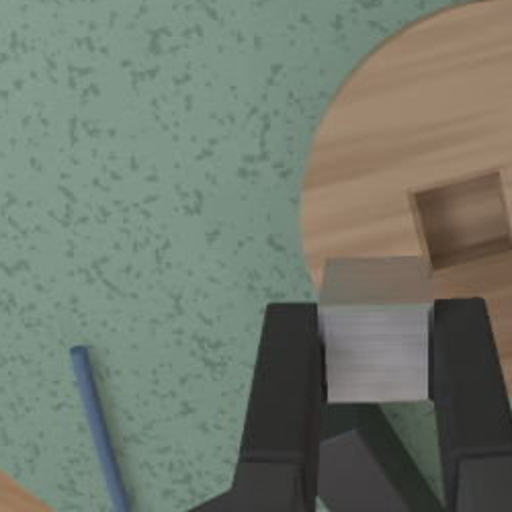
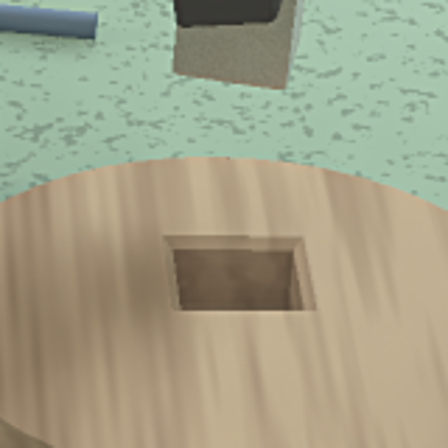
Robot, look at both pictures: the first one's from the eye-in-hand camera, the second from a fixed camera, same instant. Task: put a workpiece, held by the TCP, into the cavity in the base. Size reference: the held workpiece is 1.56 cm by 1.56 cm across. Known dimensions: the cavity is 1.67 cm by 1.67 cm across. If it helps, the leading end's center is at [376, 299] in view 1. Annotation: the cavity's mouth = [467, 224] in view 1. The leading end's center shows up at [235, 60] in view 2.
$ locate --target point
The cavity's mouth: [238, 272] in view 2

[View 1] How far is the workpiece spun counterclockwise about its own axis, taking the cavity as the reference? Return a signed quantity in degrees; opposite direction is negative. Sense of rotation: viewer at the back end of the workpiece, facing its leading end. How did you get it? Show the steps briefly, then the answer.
Across its leading end, its midline runs from [333, 300] to [418, 298]
Matched to the cavity, that would run from [334, 308] to [417, 289]
So it's rolled about 13° clockwise
Final answer: -13
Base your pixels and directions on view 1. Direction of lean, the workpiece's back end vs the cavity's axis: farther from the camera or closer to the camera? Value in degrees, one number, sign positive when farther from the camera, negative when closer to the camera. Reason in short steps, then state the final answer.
If it were straight, the workpiece would be seen about 26° from end-on
It's seen about 23° from end-on
Its back end leans 26 - 23 = 3° closer to the camera, so its leading end points farther from the camera
Final answer: -3
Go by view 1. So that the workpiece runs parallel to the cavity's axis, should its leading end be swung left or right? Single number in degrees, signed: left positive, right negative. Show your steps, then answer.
Leading end at [376, 299]
20 mm back along its center line: [376, 356]
If it were straight, that would be at [380, 361]
The difference has a component of 2.0 px left
At about 7.3 px/mm, that's 2.0 / 7.3 = 0.3 mm
Its back end leans asin(0.3 / 20) = 1° that way, so its leading end points right
Final answer: 1
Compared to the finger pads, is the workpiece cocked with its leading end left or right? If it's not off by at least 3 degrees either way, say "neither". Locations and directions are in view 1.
neither
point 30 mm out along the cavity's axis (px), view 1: [495, 290]
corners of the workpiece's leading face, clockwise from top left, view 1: [331, 260], [418, 258], [418, 336], [334, 338]
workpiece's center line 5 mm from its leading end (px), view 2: [239, 26]
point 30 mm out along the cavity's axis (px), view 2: [252, 75]
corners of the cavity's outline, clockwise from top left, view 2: [172, 240], [294, 241], [305, 305], [181, 304]
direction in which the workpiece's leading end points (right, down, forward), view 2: [-0.08, 0.83, 0.56]
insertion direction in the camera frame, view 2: [-0.04, 0.82, 0.57]
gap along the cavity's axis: 22.4 mm
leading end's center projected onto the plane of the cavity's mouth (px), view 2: [226, 203]
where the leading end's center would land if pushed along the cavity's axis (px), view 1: [372, 249]
